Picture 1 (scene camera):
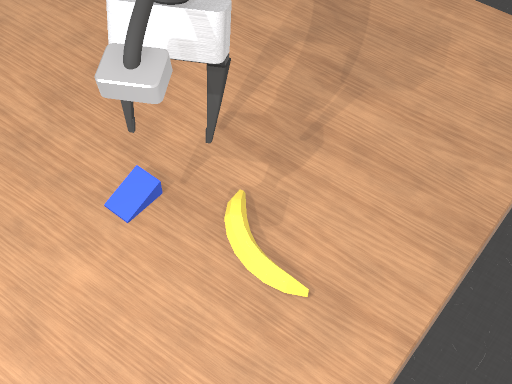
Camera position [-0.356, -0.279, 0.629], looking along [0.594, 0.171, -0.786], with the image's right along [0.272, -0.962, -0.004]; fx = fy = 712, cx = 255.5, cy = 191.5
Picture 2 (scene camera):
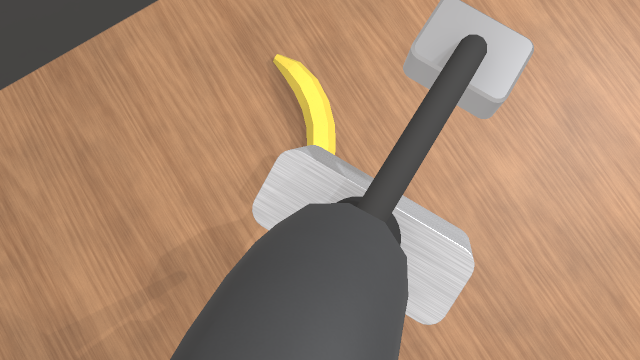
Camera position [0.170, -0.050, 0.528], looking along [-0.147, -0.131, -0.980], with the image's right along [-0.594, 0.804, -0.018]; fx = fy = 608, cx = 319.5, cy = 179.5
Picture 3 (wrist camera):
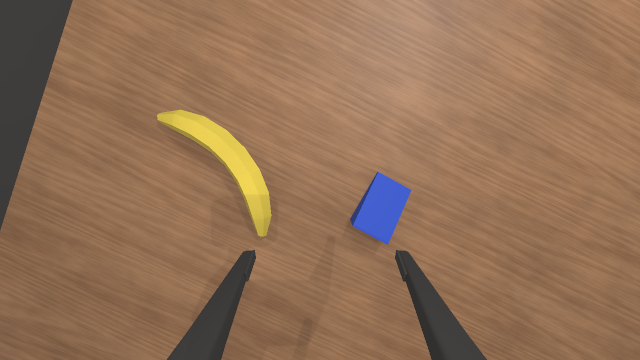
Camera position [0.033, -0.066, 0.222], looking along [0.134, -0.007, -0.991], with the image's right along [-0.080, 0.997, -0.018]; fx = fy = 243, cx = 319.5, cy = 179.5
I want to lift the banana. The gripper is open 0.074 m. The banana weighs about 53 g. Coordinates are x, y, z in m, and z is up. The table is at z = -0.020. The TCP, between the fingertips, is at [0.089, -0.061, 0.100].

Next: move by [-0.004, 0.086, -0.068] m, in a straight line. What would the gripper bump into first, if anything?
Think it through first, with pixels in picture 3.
Path of the gripper's tip: [325, 253] to [432, 220]
Height above the table: 0.120 m to 0.052 m
Nothing is in the way.
Answer: Nothing
